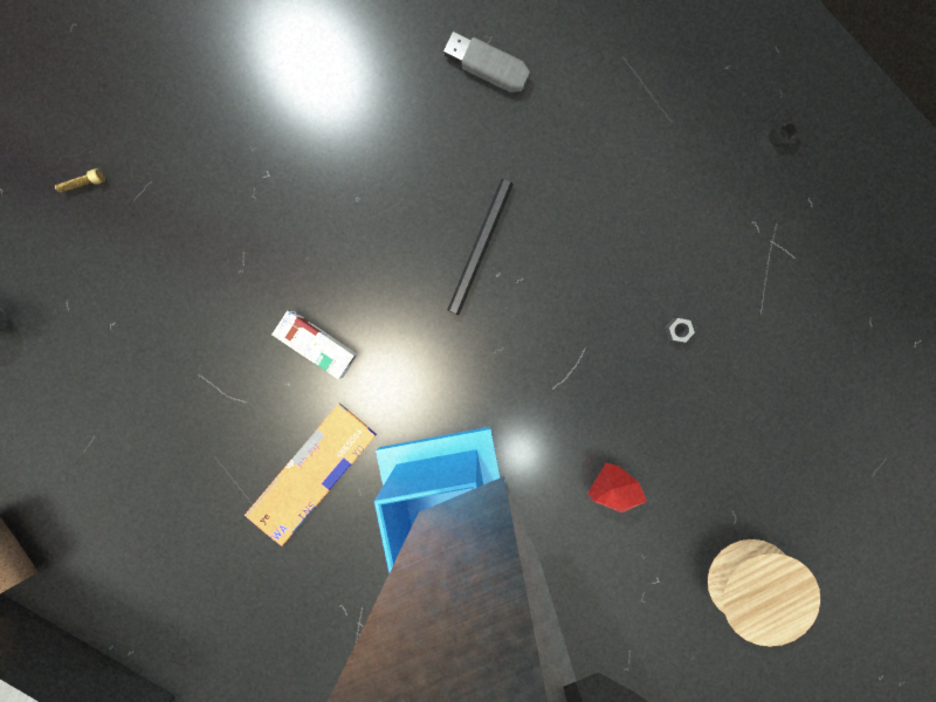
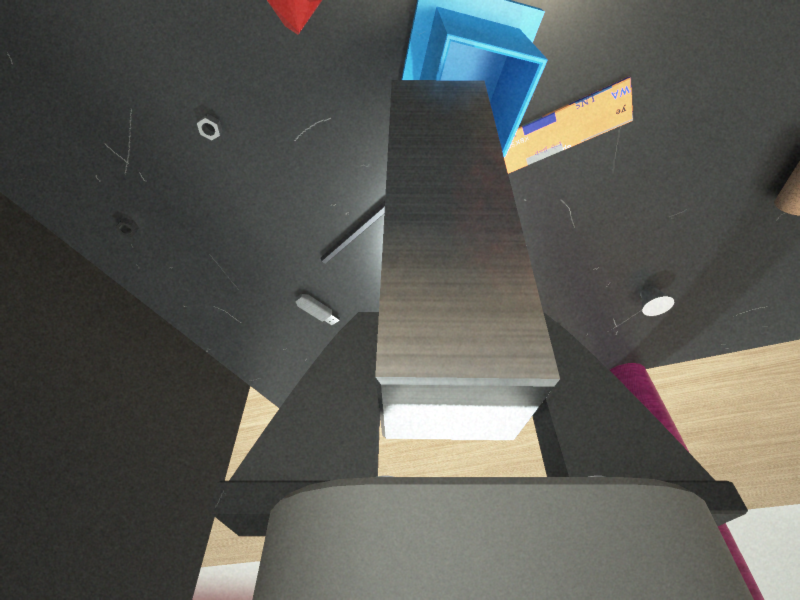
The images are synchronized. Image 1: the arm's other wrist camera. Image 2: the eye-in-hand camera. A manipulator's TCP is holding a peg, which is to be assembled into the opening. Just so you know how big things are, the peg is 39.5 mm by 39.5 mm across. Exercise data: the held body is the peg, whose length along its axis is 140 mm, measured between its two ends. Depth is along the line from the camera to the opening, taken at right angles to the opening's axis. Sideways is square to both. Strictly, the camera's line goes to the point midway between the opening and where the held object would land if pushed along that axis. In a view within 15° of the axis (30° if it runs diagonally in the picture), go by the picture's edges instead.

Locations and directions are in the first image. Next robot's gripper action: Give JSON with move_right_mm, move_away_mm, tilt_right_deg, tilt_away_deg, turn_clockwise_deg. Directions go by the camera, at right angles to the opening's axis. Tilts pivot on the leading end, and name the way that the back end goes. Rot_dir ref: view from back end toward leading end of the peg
{"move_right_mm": -19.6, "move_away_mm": 13.7, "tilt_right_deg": 1, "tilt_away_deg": 6, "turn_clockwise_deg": 12}
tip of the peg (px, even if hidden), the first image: (479, 536)
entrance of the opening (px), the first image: (434, 542)
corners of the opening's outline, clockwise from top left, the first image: (380, 505), (471, 489), (489, 578), (398, 594)
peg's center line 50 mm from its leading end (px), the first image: (477, 592)
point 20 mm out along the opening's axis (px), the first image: (430, 564)
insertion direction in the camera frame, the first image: [0.03, -0.06, 1.00]
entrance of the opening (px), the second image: (479, 102)
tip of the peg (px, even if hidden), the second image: (434, 123)
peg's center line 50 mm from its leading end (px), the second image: (439, 190)
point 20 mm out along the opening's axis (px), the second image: (486, 119)
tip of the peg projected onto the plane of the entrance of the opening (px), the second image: (431, 108)
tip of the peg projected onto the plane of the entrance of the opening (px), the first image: (479, 518)
